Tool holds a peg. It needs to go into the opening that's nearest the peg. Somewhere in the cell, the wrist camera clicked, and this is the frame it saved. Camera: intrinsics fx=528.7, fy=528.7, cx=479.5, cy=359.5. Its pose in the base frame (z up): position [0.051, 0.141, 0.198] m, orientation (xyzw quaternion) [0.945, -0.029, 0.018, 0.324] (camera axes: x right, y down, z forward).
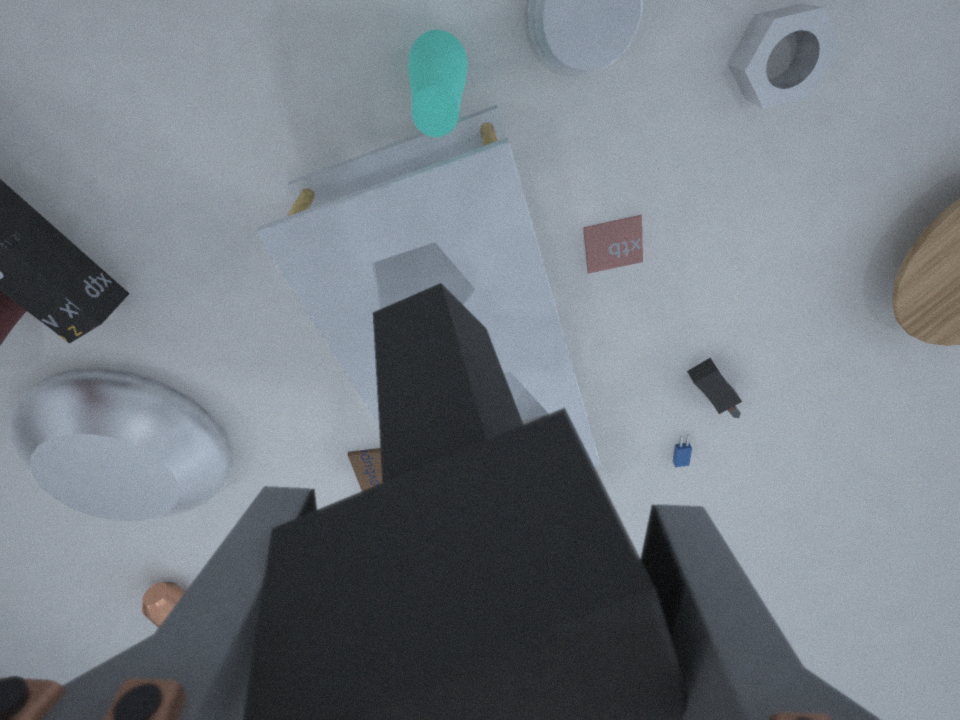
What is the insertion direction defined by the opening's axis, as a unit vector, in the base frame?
[0.00, 0.00, -1.00]

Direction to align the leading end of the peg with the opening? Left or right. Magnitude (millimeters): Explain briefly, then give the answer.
Tip at (427, 336), opening at (420, 291)
Gap along the axis ≈ 25.2 mm
Pushed straight in, it lands at (429, 292)
Its miss has a component of 8.6 px right
Scale that way ≈ 3.04 px/mm
Offset = 8.6 / 3.04 = 2.8 mm
So: 2.8 mm left

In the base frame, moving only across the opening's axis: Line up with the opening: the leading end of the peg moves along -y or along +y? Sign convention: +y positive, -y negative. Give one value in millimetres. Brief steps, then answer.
Move right ≈ -2.8 mm, along [0.99, -0.15, 0.00]
Move farther from the camera ≈ -0.4 mm, along [-0.15, -0.99, 0.00]
y: -2.8 × -0.15 + -0.4 × -0.99 = 0.8 mm
So: 0.8

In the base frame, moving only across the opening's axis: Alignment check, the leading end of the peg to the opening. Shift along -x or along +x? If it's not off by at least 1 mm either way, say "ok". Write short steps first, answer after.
Move right ≈ -2.8 mm, along [0.99, -0.15, 0.00]
Move farther from the camera ≈ -0.4 mm, along [-0.15, -0.99, 0.00]
x: -2.8 × 0.99 + -0.4 × -0.15 = -2.7 mm
So: -x

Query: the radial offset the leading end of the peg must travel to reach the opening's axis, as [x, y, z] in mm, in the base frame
[-2.7, 0.8, 0.0]

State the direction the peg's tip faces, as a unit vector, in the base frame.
[-0.14, -0.04, -0.99]

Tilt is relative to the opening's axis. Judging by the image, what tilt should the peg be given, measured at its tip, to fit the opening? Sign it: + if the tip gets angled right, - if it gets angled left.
8°

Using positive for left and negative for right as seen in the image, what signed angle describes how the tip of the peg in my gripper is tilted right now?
8°

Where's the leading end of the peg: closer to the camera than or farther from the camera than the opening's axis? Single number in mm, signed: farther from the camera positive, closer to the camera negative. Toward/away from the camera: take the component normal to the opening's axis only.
0.4

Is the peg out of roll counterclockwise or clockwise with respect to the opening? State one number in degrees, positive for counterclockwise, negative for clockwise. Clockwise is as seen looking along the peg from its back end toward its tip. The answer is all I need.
2

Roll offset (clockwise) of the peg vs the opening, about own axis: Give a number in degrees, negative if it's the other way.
-2

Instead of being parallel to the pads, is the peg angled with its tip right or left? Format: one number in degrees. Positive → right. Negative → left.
-13

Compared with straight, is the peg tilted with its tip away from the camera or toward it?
It's tilted with its tip away from the camera.
